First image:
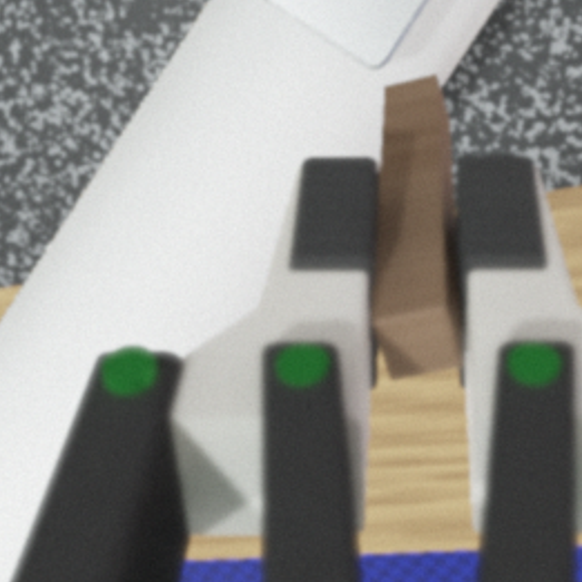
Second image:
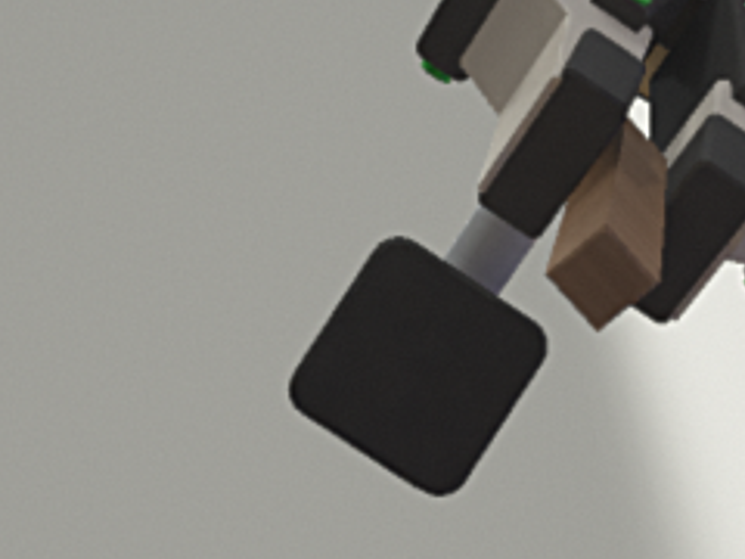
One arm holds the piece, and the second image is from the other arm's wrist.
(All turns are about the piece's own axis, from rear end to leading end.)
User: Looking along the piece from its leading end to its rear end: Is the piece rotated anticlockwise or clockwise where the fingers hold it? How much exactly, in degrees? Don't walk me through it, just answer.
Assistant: Clockwise, 14 degrees
